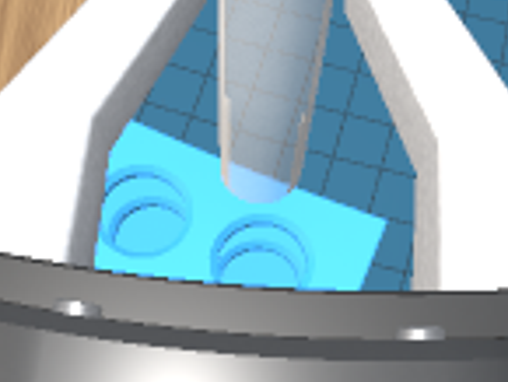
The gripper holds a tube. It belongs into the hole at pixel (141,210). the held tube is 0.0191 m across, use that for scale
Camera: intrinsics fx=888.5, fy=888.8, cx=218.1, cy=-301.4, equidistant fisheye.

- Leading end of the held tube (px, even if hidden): [260, 168]
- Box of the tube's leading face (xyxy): [224, 137, 297, 201]
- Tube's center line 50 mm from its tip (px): [269, 72]
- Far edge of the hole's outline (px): [138, 171]
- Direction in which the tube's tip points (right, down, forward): [0.01, 0.79, 0.61]
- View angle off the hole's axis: 16°
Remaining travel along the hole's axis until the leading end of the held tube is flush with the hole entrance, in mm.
Unclear at this size: about 0 to 18 mm. A closer look would help.
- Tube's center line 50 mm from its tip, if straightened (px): [267, 90]
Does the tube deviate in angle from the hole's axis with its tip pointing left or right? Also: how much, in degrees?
Left, 1°
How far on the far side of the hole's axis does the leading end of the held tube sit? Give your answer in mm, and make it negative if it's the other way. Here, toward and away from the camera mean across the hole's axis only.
5
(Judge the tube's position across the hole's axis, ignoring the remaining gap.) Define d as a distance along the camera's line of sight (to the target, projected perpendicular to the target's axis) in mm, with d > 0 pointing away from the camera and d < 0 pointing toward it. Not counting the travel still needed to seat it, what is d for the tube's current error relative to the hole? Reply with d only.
5
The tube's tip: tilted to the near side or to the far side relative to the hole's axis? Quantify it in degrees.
Near side, 5°
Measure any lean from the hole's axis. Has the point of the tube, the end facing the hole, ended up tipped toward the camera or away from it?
Toward the camera
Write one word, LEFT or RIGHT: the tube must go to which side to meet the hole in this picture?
LEFT
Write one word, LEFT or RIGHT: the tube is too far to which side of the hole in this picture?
RIGHT
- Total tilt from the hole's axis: 5°
